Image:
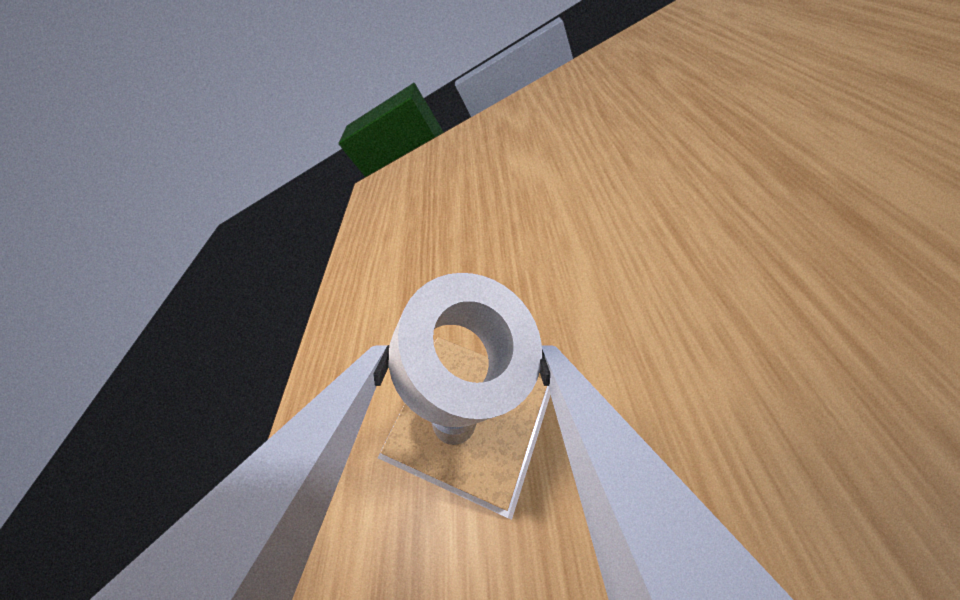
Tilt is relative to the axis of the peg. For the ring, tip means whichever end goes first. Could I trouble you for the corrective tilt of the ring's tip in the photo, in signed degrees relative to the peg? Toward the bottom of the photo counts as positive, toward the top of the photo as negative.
+2.3°
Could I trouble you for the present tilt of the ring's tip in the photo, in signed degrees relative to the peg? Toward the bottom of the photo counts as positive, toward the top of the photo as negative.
-2.3°
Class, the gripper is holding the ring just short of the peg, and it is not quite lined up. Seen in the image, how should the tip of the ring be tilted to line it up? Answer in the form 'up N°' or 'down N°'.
down 2.3°
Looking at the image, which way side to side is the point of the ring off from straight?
Left
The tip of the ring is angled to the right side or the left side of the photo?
It is angled to the left side.
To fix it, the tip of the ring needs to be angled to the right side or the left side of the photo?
It needs to be angled to the right side.
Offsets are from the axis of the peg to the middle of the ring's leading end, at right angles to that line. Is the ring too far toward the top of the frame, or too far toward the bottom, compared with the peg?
Too far toward the top
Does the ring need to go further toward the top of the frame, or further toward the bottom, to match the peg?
Further toward the bottom
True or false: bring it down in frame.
True
